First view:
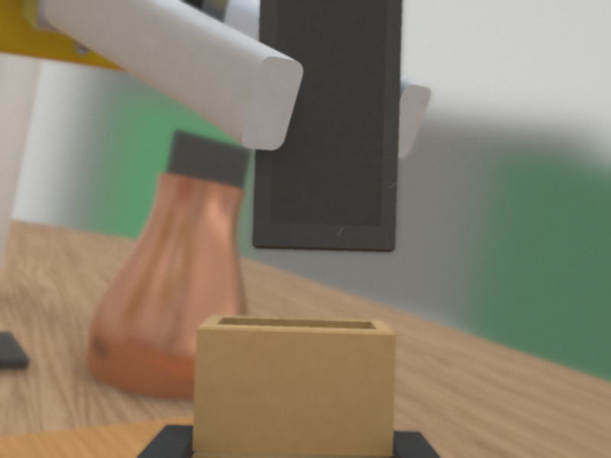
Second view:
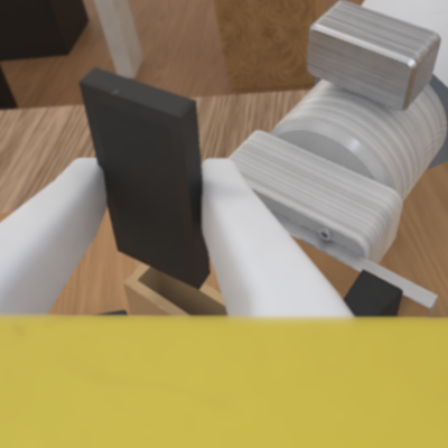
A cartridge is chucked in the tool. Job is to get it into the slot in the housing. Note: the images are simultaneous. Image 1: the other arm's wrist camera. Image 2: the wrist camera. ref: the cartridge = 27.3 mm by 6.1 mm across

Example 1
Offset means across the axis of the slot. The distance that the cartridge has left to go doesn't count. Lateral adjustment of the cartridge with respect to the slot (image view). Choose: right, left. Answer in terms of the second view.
Right

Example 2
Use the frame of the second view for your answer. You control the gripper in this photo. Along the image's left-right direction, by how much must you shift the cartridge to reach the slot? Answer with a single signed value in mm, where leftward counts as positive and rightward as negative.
-4.5 mm

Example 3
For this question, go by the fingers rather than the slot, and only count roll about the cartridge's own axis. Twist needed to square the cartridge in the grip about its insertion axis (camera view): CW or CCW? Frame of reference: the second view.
CCW

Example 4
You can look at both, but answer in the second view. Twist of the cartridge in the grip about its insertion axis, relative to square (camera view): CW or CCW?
CW

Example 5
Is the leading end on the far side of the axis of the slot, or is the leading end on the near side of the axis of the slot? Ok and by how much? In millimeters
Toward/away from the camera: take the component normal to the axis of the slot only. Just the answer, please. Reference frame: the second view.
Far side, 2.0 mm

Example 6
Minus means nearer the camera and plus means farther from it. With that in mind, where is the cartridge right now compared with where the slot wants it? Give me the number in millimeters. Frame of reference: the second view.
+2.0 mm

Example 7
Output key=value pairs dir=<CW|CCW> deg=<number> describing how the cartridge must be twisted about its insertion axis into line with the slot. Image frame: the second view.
dir=CW deg=7

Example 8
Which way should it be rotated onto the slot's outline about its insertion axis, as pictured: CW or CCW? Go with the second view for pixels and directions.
CW
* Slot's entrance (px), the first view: (296, 323)
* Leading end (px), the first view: (322, 250)
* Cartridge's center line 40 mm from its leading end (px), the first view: (329, 45)
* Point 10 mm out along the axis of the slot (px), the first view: (298, 270)
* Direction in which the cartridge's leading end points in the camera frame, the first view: [-0.03, 1.00, -0.01]
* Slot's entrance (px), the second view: (183, 295)
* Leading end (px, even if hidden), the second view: (163, 263)
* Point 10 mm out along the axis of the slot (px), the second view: (180, 274)
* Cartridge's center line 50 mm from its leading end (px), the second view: (142, 132)
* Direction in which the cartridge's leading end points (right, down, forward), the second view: [0.07, 0.76, 0.65]
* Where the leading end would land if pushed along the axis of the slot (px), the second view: (167, 291)
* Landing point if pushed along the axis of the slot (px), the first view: (320, 322)
